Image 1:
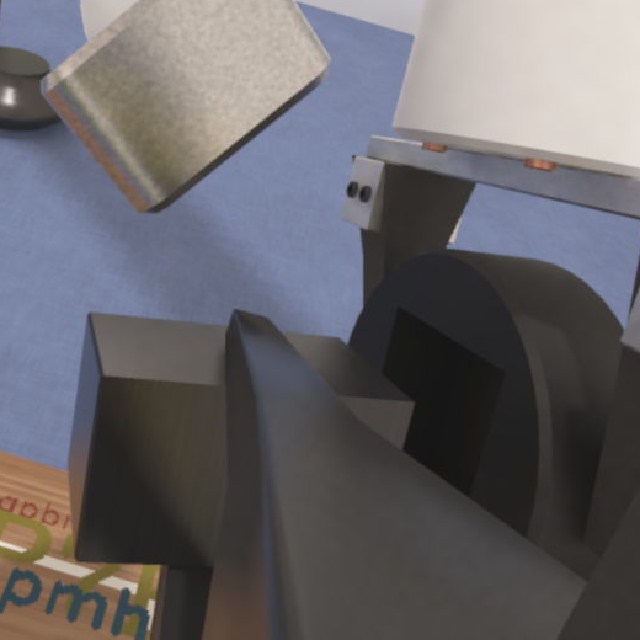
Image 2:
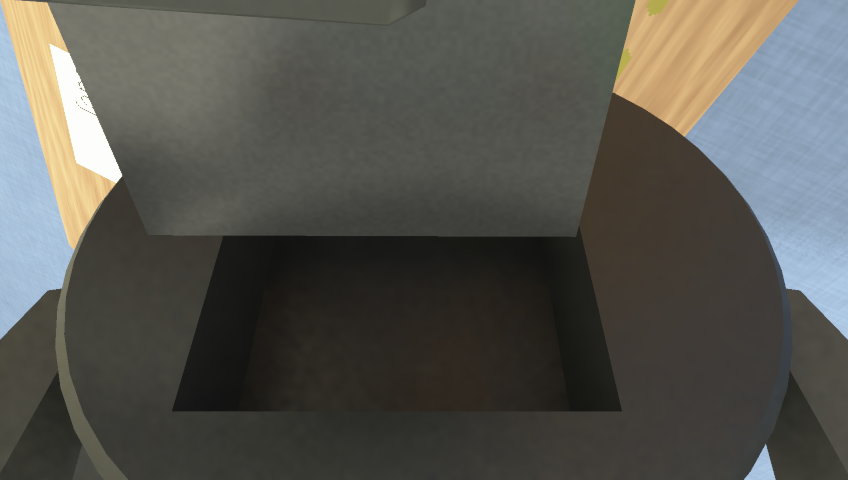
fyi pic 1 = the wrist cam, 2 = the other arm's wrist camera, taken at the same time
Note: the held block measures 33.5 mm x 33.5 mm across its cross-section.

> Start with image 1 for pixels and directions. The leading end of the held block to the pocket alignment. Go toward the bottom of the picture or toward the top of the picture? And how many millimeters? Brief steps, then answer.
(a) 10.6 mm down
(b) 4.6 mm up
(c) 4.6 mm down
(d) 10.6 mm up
Tip at (355, 445), pocket at (420, 426)
Gap along the axis ≈ 14.5 mm
Pushed straight in, it lands at (422, 449)
Its miss has a component of 23.2 px toward the bottom of the picture
Scale that way ≈ 5.02 px/mm
Offset = 23.2 / 5.02 = 4.6 mm
Answer: b
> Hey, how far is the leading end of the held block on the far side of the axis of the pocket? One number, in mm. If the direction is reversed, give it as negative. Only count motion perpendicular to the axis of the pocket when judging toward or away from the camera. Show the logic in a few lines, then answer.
Image 1: tip at (355, 445), pocket at (420, 426)
Image 2: tip at (373, 114), pocket at (402, 247)
Let g be the gap along the axis, d the offset away from image 1's camera, and s the offset downward in image 1
s ≈ 4.6 mm
In image 1 it looks 12.0 mm out along the axis: 0.85 g + 0.52 d - 0.01 s = 12.0
In image 2 it looks -2.3 mm across the axis (right is positive): 0.93 d - 0.37 s = -2.3
Solving: g = 14.6 mm, d = -0.6 mm
Answer: -0.6
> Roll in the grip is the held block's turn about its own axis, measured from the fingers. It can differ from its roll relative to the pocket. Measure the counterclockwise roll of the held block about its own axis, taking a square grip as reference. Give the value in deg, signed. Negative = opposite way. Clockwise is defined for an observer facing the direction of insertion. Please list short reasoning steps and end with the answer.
Across its tip, its midline runs from (337, 517) to (374, 369)
Square in the fingers, that would run from (335, 514) to (377, 371)
So it's rolled about 4° counterclockwise
Answer: +4
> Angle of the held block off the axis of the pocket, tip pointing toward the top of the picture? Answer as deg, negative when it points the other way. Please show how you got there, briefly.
Tip at (355, 445)
50 mm back along its center line: (103, 427)
If it were straight, that would be at (103, 430)
The difference has a component of 2.6 px toward the top of the picture
At about 5.55 px/mm, that's 2.6 / 5.55 = 0.5 mm
Its rear end leans asin(0.5 / 50) = 1° that way, so its tip points toward the bottom of the picture
Answer: -1
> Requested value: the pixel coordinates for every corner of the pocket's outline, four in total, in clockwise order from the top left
(398, 305), (505, 372), (447, 570), (359, 465)
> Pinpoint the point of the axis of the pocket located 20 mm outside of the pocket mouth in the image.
(329, 420)
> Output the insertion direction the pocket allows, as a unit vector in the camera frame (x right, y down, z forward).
[0.97, 0.10, 0.21]
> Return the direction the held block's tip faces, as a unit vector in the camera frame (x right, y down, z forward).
[0.97, 0.10, 0.21]
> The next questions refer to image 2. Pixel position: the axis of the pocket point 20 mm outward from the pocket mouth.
(396, 88)
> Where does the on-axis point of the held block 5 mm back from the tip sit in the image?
(371, 69)
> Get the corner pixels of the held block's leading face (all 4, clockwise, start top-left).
(238, 28), (523, 30), (565, 236), (160, 234)
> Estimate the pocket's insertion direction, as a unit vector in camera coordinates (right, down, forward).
[0.00, 0.69, 0.72]
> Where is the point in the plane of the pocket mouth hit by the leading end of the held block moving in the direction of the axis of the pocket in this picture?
(380, 221)
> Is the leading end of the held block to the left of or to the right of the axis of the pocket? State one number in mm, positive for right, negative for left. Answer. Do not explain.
-2.2
